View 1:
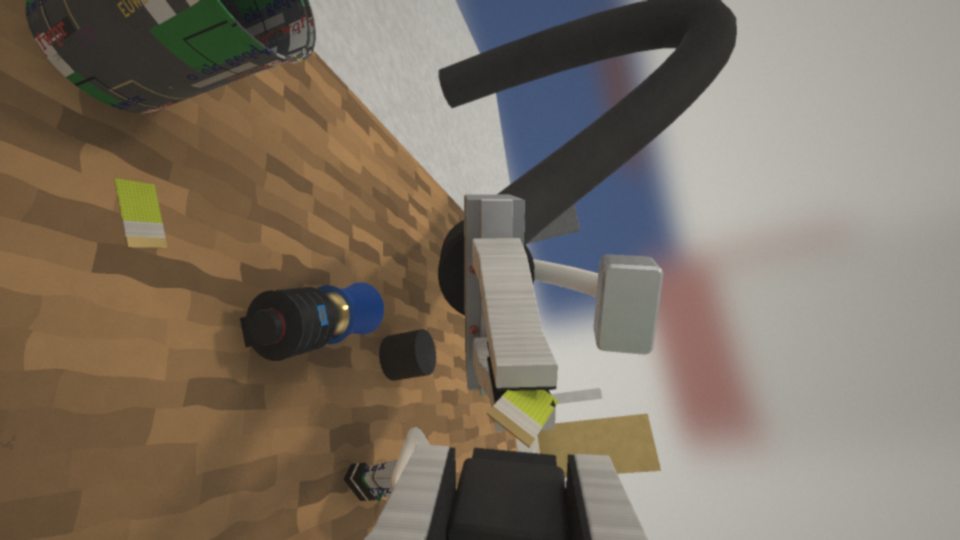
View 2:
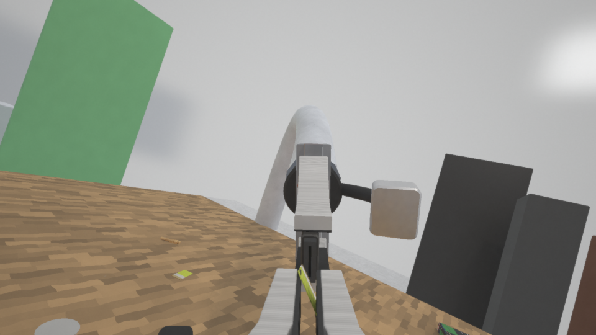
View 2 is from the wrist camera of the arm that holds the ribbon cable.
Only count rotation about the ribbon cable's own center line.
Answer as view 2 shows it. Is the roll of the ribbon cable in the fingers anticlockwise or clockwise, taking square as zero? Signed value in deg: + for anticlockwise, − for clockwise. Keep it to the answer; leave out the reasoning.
26.1
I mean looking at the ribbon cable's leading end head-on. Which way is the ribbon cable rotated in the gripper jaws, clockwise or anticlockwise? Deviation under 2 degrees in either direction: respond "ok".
clockwise
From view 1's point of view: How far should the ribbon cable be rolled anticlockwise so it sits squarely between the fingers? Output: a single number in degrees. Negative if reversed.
26.1
